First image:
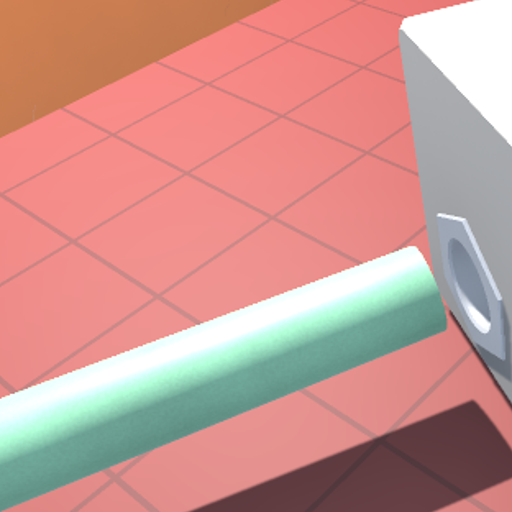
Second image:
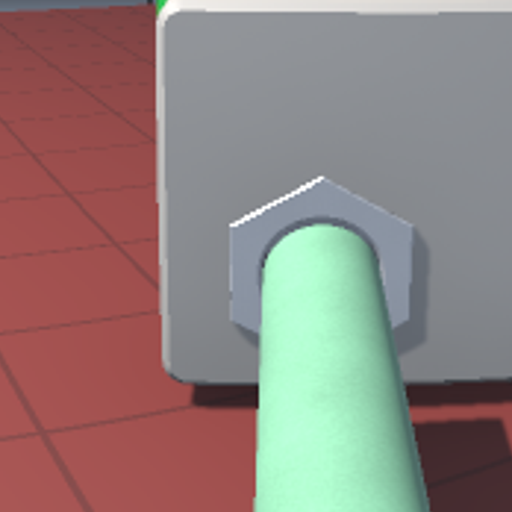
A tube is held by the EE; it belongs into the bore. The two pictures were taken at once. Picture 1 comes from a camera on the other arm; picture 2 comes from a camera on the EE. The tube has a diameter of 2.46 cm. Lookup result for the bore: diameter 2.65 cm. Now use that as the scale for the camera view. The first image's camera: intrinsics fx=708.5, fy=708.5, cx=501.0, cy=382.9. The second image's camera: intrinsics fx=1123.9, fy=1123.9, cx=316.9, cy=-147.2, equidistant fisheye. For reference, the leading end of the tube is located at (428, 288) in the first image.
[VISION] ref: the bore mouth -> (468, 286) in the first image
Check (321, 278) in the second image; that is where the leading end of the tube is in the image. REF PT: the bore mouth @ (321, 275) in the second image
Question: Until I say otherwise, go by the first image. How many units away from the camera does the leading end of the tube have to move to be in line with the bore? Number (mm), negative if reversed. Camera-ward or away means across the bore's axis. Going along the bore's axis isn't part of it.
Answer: 2.6

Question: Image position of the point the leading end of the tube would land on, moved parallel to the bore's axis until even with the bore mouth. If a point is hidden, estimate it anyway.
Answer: (466, 274)

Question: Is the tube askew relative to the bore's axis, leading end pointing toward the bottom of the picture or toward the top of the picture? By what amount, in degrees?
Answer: Up, 1 degree

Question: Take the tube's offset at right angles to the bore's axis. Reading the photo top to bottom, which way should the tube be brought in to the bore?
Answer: Toward the bottom

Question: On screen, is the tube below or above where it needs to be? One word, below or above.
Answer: above

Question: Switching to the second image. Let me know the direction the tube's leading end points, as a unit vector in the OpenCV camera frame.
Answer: [-0.03, -0.05, 1.00]

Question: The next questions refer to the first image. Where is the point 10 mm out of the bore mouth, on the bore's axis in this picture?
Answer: (435, 298)

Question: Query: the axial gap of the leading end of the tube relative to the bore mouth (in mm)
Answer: 11.6 mm

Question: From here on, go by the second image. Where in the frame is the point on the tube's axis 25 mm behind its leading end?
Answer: (326, 332)

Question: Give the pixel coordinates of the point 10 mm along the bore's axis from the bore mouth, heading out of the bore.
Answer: (322, 293)

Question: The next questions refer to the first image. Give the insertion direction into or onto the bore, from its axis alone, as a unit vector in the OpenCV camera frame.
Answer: [0.89, -0.37, 0.26]

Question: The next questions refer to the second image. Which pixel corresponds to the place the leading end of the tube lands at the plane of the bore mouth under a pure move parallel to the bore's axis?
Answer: (319, 258)

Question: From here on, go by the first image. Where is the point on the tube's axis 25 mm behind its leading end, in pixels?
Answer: (342, 322)

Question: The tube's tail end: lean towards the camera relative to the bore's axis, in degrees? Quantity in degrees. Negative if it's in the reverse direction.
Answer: -1

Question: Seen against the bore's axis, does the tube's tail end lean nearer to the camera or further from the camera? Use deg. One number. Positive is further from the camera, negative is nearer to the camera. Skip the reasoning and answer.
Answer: 1
